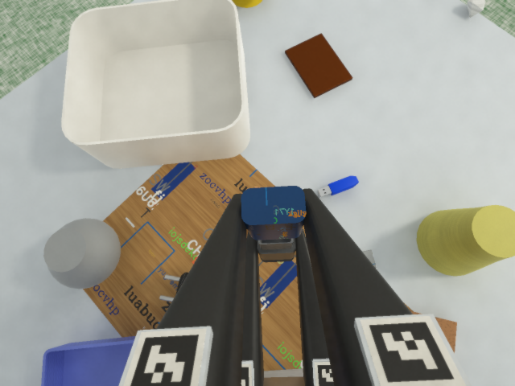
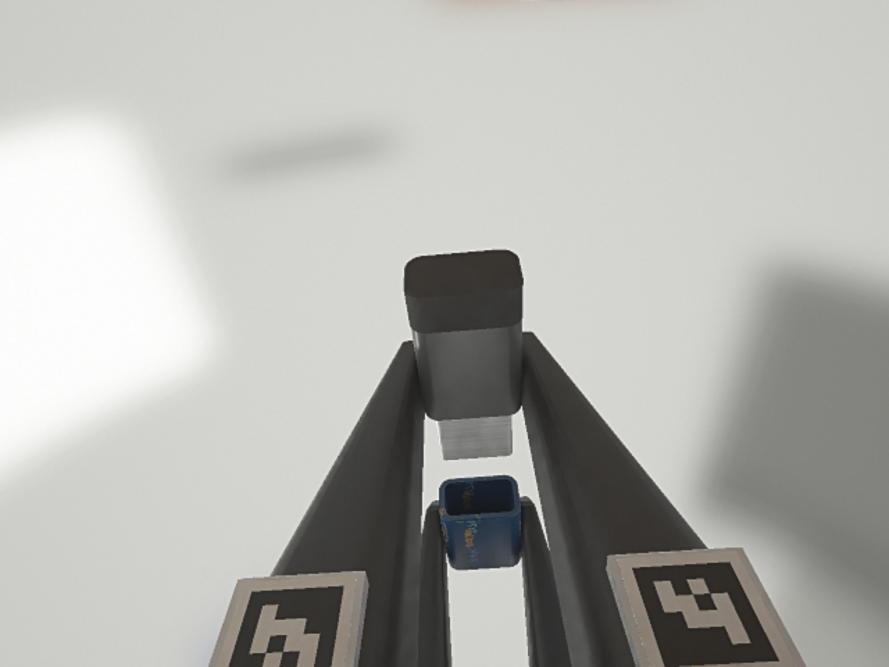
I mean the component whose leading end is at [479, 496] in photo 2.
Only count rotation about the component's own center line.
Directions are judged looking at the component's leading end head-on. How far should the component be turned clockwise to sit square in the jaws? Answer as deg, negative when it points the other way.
1
